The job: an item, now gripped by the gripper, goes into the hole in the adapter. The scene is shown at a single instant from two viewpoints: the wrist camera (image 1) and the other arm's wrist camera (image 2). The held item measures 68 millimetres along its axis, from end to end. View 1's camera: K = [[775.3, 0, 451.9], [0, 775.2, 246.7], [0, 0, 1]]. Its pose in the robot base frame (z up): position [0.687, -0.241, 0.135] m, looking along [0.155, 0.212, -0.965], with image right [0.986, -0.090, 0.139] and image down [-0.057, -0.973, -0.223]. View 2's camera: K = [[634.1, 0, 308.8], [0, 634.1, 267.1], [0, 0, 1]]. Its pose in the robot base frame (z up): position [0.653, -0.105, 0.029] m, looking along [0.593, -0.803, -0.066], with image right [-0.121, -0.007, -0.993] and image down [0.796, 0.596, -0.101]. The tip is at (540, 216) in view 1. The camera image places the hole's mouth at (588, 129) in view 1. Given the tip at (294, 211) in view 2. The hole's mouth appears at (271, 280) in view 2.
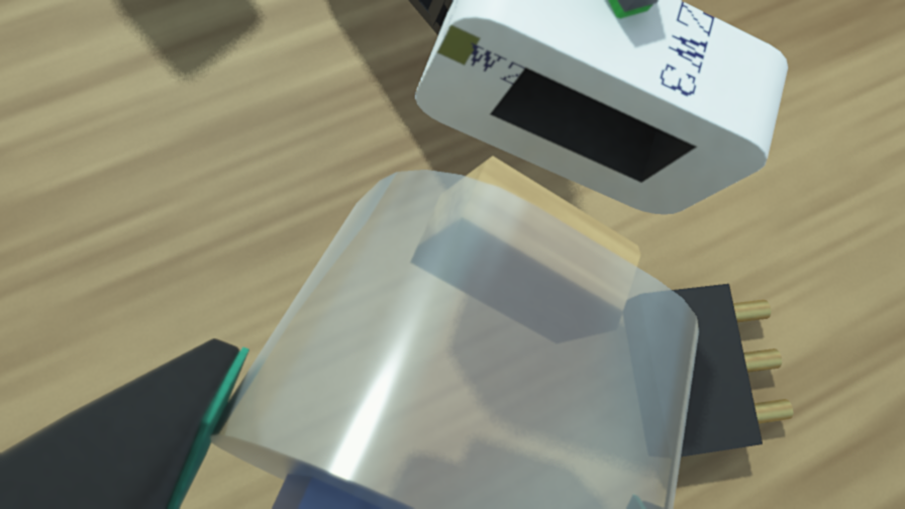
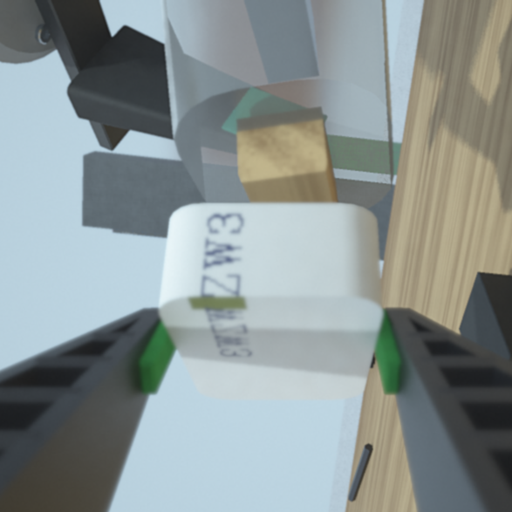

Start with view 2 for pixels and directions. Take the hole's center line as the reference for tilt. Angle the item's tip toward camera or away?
toward
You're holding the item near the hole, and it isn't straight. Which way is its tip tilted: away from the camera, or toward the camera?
away
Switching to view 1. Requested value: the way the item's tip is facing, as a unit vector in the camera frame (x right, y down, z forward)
[0.36, -0.85, 0.39]
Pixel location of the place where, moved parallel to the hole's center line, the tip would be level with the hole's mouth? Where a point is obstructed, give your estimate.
(566, 135)
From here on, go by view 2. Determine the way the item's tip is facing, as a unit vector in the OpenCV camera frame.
[0.07, 0.91, -0.42]
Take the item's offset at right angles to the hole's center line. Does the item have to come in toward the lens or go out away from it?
out
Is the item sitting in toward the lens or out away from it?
in
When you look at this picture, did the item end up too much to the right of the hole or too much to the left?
right
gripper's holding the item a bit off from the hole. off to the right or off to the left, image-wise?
to the right
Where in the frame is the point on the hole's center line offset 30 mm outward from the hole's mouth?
(275, 155)
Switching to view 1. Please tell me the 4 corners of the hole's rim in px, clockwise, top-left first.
(525, 66), (697, 146), (641, 182), (489, 114)
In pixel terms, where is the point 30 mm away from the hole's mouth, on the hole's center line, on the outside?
(531, 309)
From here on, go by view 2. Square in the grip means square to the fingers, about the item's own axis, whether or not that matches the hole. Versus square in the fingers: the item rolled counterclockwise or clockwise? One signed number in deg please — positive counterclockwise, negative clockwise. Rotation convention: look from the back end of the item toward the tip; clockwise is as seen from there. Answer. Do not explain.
-8
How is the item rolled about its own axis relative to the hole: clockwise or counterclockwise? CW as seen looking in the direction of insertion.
clockwise
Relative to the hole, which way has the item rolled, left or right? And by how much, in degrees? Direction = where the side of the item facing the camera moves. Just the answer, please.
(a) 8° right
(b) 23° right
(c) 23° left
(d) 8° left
d
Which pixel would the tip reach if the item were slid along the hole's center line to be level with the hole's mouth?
(293, 276)
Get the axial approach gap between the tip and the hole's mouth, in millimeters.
15
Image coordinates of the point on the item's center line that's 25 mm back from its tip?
(287, 110)
